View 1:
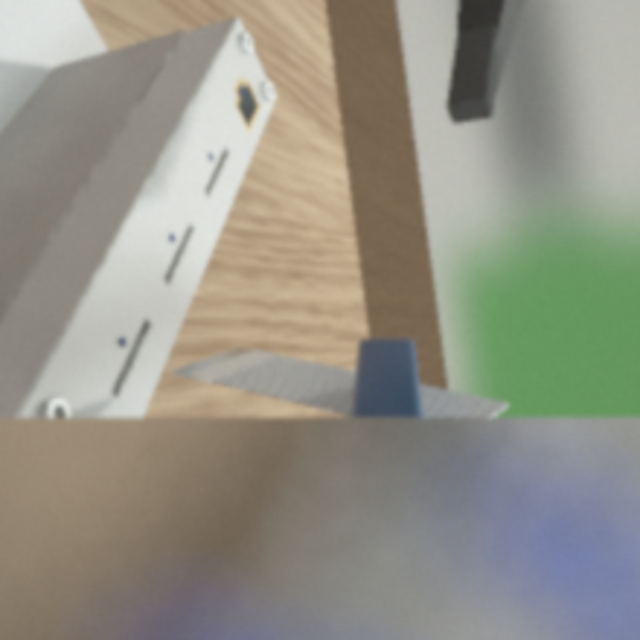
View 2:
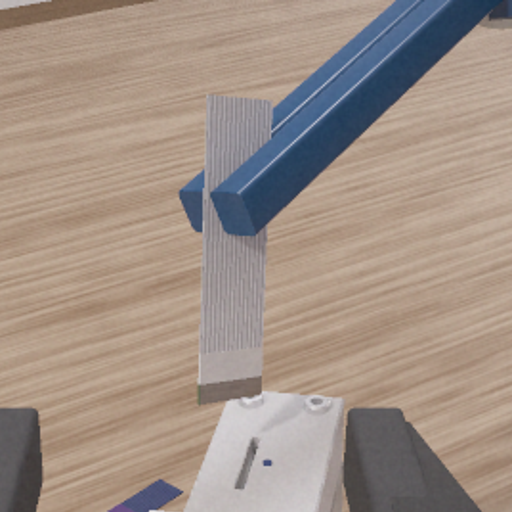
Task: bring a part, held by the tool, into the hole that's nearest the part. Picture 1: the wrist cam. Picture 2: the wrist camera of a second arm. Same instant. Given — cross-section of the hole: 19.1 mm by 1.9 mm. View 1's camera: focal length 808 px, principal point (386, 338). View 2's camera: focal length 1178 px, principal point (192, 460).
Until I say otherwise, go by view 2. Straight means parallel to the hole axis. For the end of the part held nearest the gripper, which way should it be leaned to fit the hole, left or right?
left
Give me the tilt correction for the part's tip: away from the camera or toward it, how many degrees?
Away from the camera, 21°
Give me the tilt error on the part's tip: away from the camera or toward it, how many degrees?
Toward the camera, 21°
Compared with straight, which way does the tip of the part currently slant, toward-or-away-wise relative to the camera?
Toward the camera
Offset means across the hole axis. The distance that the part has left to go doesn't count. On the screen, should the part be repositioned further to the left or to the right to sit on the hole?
It should be repositioned further to the right.
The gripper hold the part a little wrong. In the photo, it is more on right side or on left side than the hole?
Left side
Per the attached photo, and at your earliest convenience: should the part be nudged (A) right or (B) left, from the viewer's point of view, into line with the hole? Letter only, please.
A
